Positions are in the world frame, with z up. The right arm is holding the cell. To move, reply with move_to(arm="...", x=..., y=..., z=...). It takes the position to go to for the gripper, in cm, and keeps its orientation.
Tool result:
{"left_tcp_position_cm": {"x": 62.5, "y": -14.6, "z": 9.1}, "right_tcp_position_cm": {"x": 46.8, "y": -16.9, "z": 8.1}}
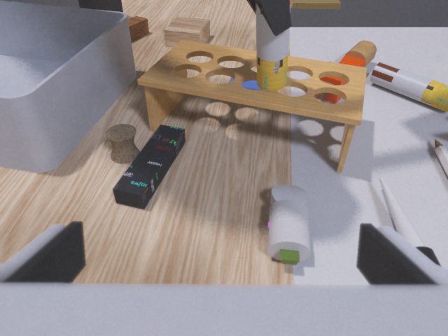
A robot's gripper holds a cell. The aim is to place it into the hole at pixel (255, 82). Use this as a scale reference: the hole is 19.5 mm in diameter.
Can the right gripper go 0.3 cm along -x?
move_to(arm="right", x=46.5, y=-16.9, z=8.1)
